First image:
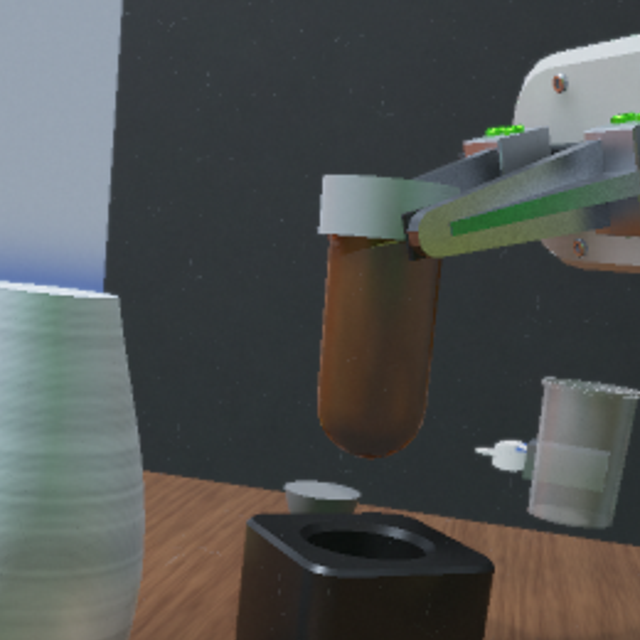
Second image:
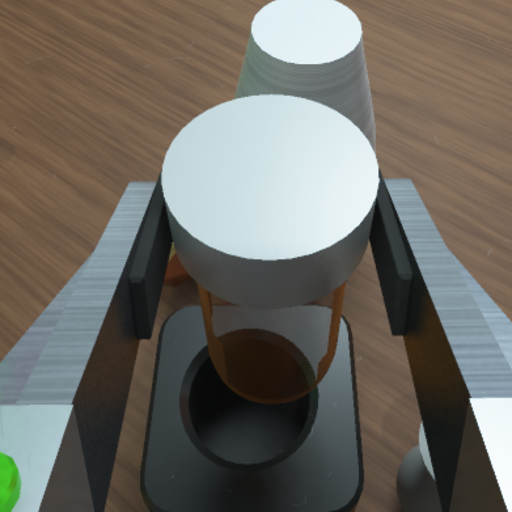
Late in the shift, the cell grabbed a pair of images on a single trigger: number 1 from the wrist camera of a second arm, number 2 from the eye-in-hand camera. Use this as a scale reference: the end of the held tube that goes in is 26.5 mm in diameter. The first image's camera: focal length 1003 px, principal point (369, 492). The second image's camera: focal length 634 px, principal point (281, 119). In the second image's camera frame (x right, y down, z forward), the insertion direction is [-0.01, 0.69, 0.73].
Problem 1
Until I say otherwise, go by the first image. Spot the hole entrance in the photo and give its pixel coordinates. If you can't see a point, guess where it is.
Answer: (367, 539)

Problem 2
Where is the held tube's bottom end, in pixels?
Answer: (366, 456)

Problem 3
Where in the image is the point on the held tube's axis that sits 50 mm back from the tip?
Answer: (386, 247)

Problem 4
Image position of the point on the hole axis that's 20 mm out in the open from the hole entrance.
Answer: (377, 459)

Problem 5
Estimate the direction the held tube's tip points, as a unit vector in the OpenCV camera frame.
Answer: [-0.09, 0.97, 0.23]

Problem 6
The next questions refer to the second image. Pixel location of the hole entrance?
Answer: (249, 394)

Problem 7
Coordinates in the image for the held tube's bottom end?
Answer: (272, 361)

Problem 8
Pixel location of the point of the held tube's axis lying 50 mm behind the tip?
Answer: (271, 225)

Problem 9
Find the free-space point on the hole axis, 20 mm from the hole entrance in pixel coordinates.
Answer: (246, 360)

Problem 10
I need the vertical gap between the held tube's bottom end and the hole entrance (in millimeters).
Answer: 19.5 mm

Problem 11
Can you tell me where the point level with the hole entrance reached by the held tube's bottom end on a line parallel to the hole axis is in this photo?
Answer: (273, 394)

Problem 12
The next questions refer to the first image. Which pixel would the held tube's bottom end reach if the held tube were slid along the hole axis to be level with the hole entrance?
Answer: (357, 532)

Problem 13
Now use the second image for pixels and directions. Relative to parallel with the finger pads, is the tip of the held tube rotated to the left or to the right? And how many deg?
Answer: 0 deg

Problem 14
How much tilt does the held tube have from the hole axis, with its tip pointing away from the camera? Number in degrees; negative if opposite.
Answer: -2

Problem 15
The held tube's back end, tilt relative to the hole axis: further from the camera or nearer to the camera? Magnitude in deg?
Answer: Further, 2 deg

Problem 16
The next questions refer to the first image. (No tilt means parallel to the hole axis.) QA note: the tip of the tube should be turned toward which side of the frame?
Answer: Left

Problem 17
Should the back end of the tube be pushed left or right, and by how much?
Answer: Right, 2°

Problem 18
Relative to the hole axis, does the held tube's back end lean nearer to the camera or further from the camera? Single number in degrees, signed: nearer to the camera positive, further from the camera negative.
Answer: 1
